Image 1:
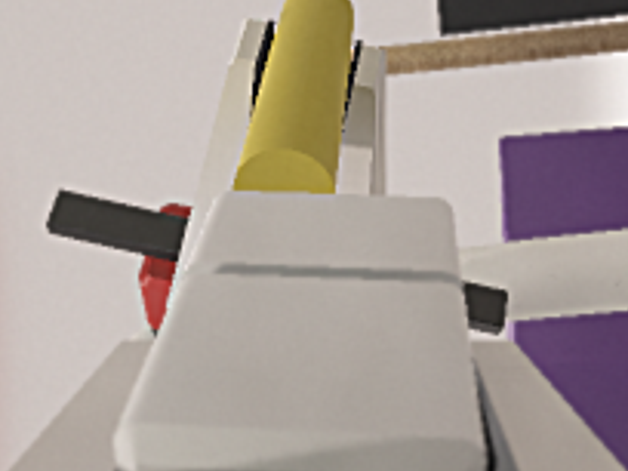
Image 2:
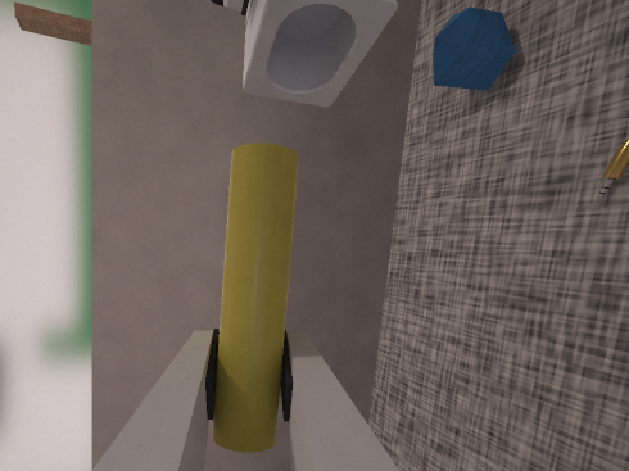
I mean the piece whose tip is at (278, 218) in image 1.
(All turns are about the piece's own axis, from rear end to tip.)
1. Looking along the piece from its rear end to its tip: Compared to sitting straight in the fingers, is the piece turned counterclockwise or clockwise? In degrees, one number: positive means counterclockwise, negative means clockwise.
+1
